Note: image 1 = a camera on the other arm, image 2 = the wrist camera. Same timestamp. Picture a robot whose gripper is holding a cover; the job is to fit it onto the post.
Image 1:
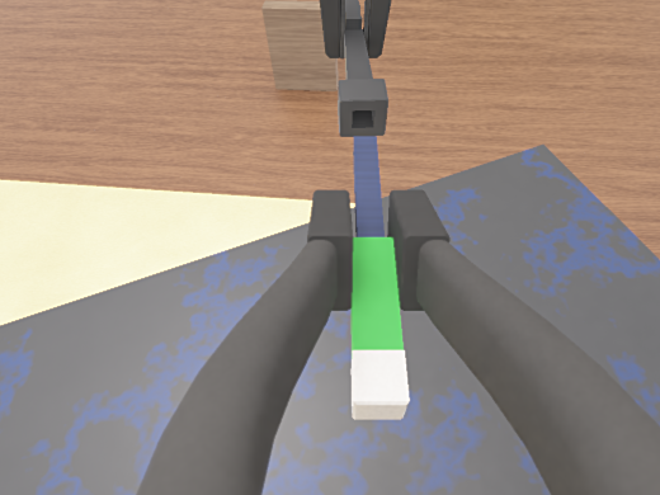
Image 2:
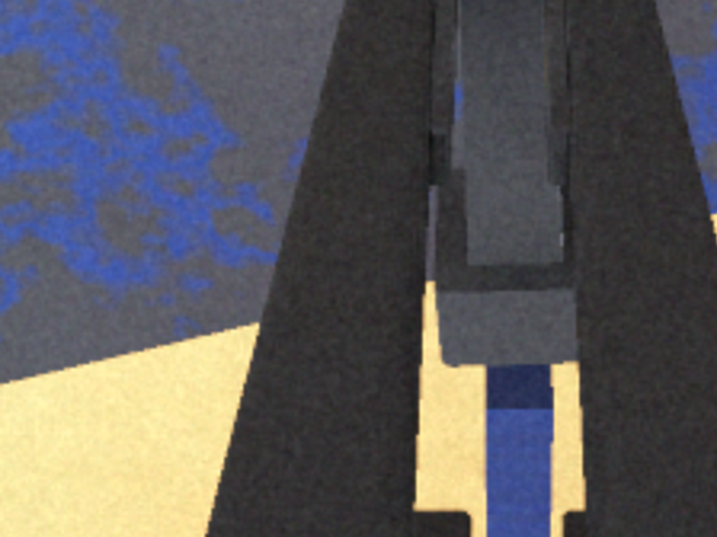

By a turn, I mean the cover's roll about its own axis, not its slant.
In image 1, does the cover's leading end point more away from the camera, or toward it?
toward
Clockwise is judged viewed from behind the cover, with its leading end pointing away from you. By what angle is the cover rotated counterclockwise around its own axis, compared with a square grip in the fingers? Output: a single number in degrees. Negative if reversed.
0
